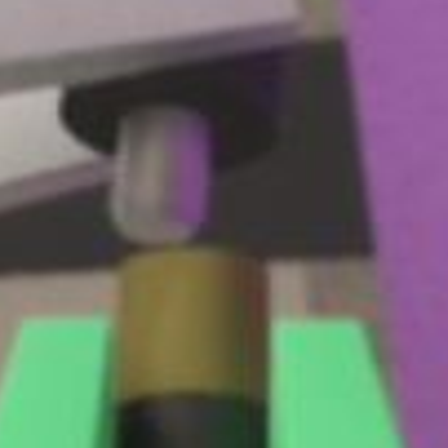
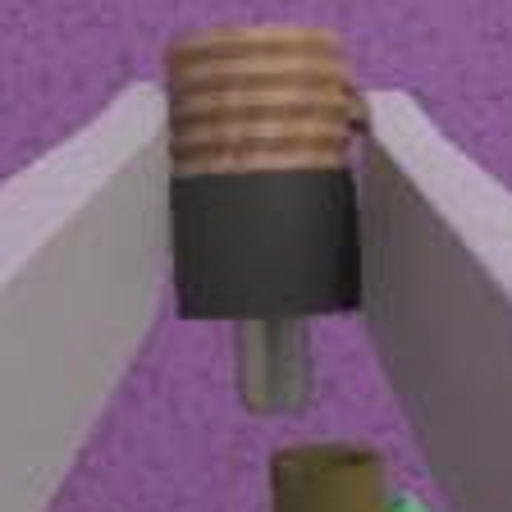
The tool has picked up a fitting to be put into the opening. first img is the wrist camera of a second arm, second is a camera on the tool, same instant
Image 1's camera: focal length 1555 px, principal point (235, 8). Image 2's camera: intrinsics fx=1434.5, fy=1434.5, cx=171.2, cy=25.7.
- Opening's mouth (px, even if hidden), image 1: (194, 273)
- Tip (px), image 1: (154, 231)
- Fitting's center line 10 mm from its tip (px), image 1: (169, 117)
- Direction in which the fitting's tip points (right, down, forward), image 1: [-0.09, 0.86, -0.50]
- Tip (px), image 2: (276, 411)
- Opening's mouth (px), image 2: (327, 456)
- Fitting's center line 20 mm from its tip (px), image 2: (262, 201)
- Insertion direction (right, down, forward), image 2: [0.03, 1.00, -0.06]
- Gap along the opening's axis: 5.0 mm
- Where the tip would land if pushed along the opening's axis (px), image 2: (278, 465)
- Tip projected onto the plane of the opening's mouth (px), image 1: (153, 292)

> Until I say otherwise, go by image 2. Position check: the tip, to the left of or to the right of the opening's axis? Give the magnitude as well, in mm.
4.8 mm left

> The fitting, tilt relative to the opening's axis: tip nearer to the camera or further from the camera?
Nearer

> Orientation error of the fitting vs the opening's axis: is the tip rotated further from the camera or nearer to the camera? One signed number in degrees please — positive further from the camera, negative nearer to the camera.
-5

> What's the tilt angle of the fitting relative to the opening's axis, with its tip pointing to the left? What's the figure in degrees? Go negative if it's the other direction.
-2

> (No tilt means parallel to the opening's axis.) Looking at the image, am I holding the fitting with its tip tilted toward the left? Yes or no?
No

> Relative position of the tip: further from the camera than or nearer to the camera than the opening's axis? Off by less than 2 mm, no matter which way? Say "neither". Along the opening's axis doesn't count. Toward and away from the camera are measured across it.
Nearer

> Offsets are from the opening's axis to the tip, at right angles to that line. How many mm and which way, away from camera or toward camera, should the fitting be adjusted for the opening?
3.2 mm away from the camera.
